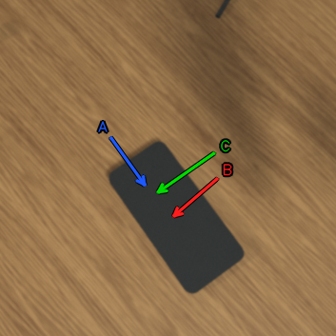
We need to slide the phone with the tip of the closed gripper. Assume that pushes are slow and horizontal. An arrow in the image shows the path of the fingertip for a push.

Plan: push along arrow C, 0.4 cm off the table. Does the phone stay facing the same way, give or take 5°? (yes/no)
no
